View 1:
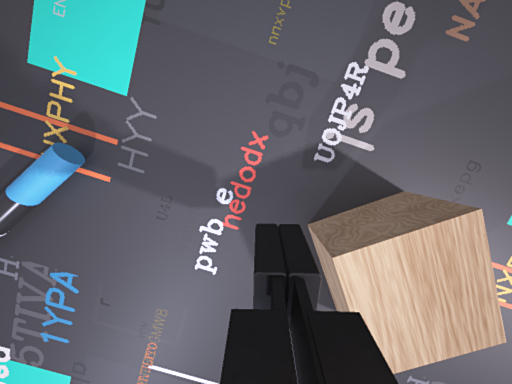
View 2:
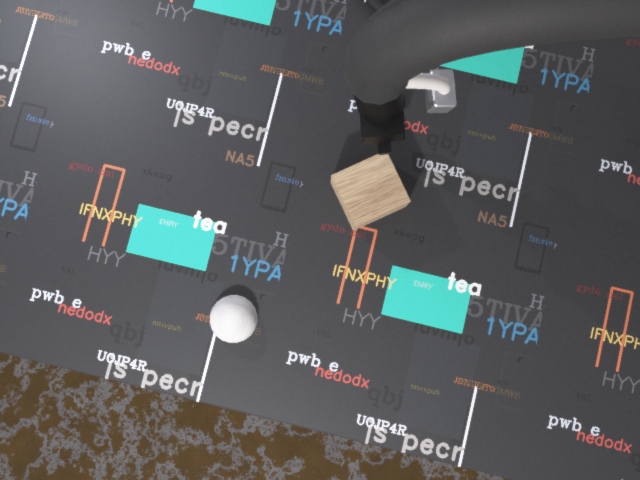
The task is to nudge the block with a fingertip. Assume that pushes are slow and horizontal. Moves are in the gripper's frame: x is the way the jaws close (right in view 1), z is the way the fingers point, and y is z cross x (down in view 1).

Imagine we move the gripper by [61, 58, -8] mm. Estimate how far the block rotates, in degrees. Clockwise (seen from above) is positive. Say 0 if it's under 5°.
-17
